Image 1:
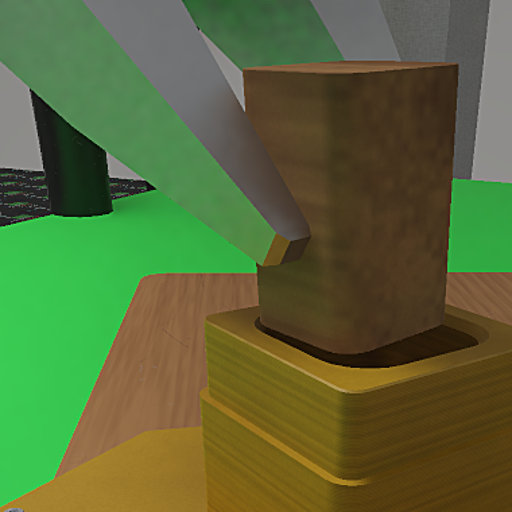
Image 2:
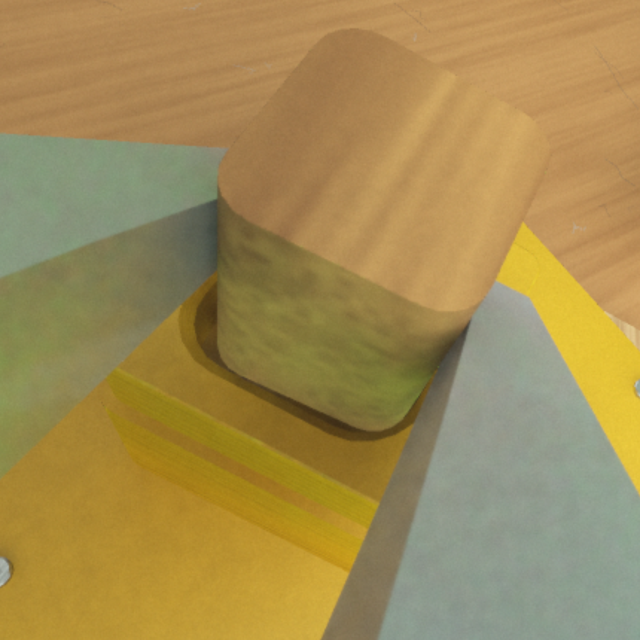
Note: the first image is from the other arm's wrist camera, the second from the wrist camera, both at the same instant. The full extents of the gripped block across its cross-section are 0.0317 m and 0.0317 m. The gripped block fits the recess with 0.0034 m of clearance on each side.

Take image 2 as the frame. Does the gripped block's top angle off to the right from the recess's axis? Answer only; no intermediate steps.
yes
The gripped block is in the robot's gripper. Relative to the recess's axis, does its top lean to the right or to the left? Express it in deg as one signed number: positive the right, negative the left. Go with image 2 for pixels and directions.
3
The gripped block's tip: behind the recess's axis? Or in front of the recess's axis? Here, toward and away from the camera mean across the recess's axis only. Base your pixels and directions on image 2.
in front
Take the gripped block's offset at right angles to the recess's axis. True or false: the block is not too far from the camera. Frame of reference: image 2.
True
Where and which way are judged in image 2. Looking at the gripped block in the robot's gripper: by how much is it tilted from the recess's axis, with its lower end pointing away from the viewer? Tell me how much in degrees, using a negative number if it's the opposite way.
1
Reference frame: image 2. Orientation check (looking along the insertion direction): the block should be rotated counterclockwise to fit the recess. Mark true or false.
False
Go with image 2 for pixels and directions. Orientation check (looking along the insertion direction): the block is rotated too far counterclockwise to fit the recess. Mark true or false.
True
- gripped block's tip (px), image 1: [351, 320]
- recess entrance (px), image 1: [370, 327]
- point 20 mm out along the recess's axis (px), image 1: [375, 230]
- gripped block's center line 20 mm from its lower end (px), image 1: [351, 224]
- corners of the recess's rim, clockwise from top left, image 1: [246, 319], [380, 293], [498, 335], [357, 371]
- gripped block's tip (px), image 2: [347, 318]
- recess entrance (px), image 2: [345, 298]
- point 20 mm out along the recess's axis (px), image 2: [356, 240]
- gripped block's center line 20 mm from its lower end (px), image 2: [365, 265]
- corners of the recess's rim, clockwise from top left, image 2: [309, 168], [493, 270], [387, 450], [165, 333]
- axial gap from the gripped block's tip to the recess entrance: 1 mm
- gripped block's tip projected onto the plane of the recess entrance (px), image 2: [346, 321]
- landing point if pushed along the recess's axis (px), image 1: [351, 324]
